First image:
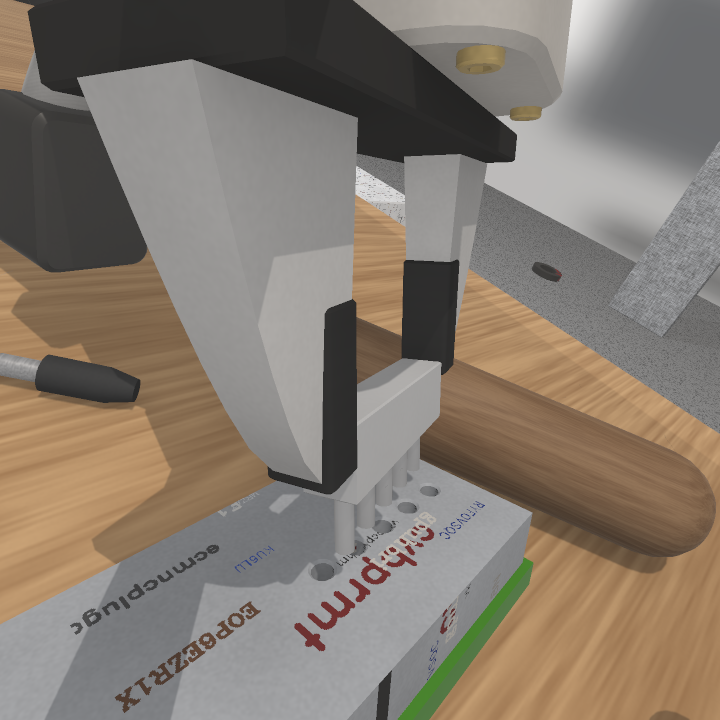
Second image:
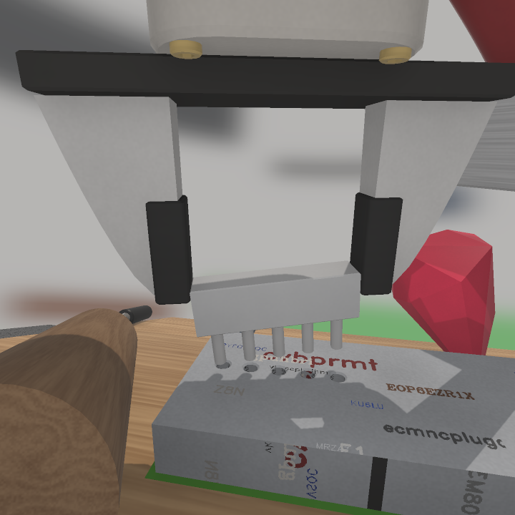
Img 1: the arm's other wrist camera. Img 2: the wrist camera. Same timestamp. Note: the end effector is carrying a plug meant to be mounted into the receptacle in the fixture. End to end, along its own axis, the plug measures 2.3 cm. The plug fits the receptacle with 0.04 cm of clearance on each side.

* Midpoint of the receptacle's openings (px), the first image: (382, 524)
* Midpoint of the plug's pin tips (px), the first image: (383, 502)
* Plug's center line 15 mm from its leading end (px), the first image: (384, 428)
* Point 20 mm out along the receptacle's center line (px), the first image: (388, 433)
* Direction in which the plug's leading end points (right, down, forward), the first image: [0.00, 0.97, 0.23]
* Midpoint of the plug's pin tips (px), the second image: (279, 353)
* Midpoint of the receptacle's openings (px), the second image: (278, 370)
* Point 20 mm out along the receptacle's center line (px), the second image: (280, 302)
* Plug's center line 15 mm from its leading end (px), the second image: (276, 305)
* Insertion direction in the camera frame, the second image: [-0.01, 0.97, 0.25]
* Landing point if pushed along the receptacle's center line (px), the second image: (278, 370)
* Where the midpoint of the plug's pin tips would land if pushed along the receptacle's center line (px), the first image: (382, 524)
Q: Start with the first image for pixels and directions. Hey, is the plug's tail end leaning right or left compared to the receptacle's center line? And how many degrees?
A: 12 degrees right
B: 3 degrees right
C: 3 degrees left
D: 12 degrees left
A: C
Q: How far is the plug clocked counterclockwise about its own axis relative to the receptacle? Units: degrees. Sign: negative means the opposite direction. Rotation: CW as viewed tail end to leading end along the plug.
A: 16
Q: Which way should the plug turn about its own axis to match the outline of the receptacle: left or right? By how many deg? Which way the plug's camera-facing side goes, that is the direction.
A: 16 degrees left
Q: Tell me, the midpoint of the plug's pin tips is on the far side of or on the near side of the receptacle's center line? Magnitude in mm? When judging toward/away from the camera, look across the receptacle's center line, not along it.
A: 0 mm
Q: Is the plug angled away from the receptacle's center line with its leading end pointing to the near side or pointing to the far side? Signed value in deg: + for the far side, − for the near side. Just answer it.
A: -7
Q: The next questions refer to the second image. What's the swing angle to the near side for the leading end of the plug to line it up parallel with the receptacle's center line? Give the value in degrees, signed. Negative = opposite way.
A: 6
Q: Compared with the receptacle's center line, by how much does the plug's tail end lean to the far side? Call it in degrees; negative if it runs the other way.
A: -6
